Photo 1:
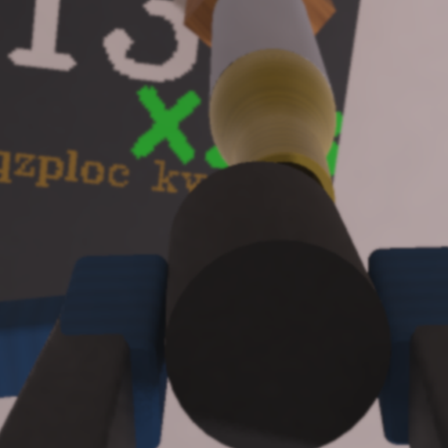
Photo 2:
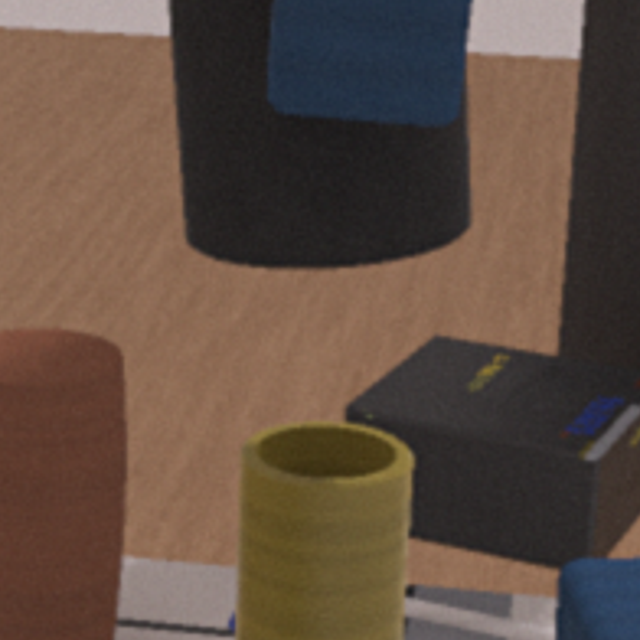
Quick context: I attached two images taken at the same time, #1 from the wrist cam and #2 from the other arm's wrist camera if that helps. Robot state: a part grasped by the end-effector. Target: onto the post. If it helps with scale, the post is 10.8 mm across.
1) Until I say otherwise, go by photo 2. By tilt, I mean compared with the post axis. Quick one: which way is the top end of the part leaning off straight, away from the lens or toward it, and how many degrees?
Away from the lens, 2°
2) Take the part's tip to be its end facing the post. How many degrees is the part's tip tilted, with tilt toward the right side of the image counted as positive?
5°
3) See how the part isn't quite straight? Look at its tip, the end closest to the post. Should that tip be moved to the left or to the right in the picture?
Left
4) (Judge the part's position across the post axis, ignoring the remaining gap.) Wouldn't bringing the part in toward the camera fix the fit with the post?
No
